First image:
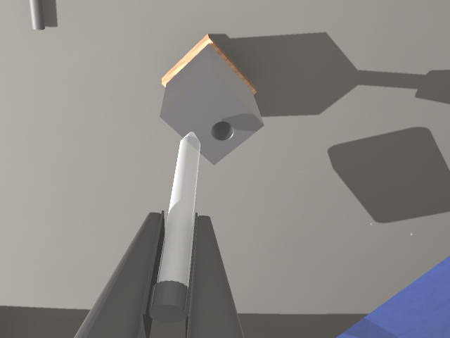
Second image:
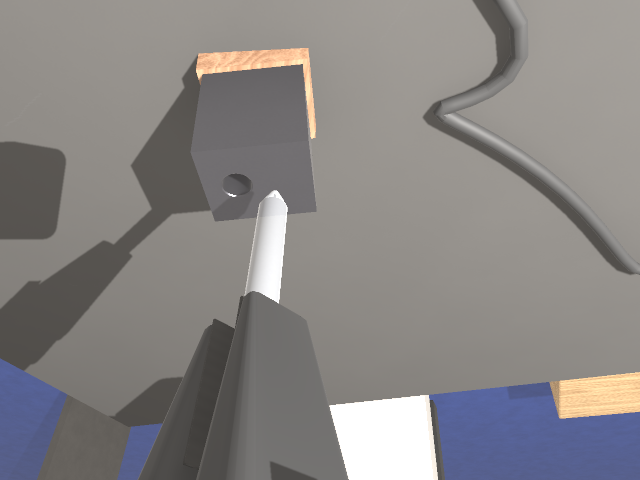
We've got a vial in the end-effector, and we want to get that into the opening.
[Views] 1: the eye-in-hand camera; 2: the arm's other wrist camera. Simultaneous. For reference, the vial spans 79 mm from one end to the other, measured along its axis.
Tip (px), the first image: [191, 133]
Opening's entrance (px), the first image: [222, 131]
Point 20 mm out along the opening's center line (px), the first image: [225, 153]
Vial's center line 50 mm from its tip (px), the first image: [179, 226]
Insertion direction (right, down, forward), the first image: [-0.07, -0.55, 0.83]
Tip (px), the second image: [275, 193]
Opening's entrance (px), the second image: [236, 185]
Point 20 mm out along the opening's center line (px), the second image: [234, 232]
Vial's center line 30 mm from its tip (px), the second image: [266, 262]
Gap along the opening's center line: 11.9 mm
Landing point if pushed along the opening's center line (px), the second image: [274, 166]
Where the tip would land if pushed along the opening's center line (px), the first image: [192, 121]

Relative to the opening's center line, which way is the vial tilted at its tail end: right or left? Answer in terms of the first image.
Left

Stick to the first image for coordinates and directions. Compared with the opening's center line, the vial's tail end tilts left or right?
Left

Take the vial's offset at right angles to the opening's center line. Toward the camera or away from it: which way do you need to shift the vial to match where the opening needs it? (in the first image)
Away

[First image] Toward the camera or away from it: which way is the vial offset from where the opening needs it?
Toward

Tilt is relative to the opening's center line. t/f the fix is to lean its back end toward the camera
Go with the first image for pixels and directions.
true

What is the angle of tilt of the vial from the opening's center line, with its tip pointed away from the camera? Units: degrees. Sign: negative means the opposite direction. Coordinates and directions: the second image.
8.1

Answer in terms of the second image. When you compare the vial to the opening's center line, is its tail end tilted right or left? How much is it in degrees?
Left, 5.1 degrees
